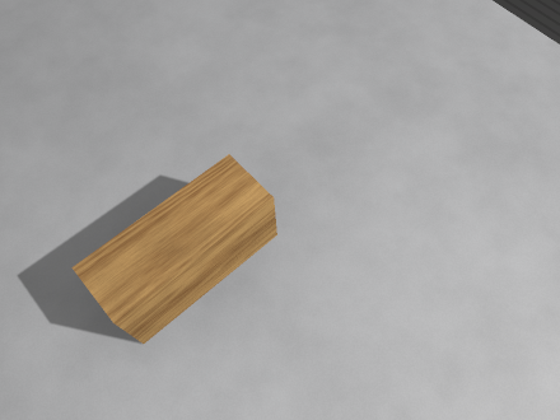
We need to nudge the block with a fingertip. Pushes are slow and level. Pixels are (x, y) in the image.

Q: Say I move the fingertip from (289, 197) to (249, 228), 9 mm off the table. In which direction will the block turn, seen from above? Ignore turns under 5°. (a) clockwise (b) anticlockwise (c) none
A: c
